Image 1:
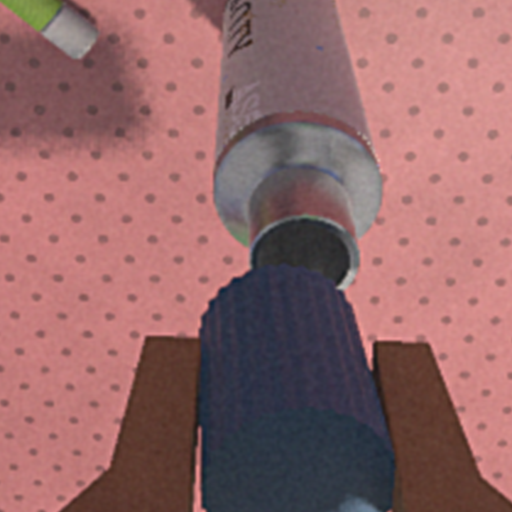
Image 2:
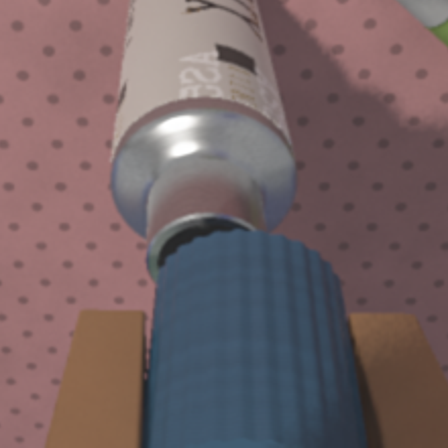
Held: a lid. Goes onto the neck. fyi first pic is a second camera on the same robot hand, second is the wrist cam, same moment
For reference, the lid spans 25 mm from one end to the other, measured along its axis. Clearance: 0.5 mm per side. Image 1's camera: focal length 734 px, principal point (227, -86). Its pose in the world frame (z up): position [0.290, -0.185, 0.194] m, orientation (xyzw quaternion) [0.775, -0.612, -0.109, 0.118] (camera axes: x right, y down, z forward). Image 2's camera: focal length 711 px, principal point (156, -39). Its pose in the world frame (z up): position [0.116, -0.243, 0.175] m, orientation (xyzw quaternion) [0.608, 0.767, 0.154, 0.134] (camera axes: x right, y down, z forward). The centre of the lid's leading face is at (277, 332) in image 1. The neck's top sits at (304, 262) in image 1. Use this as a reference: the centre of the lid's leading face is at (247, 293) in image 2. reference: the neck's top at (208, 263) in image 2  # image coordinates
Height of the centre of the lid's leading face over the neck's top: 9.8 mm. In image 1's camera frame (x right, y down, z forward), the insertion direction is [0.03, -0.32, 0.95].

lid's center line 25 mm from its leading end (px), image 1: (299, 485)
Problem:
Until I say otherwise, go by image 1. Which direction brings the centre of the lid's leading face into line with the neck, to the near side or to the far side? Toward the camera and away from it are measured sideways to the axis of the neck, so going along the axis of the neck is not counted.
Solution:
near side
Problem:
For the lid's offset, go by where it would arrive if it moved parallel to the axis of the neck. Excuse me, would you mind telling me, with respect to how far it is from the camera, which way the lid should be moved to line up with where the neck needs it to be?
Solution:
Nearer the camera
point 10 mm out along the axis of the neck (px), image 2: (211, 319)
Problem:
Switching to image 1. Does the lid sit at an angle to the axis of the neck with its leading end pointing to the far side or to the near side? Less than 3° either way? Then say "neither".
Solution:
far side
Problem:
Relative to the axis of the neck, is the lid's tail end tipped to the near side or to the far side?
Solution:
near side
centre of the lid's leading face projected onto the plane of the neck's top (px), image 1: (275, 284)
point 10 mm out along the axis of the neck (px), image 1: (308, 310)
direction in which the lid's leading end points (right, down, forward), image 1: [-0.04, -0.23, 0.97]
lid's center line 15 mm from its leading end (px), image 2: (251, 404)
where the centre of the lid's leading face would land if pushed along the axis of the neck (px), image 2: (241, 239)
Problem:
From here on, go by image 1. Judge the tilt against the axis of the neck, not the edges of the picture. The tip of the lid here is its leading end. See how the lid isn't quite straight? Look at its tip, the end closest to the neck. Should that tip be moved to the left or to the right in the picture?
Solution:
Right
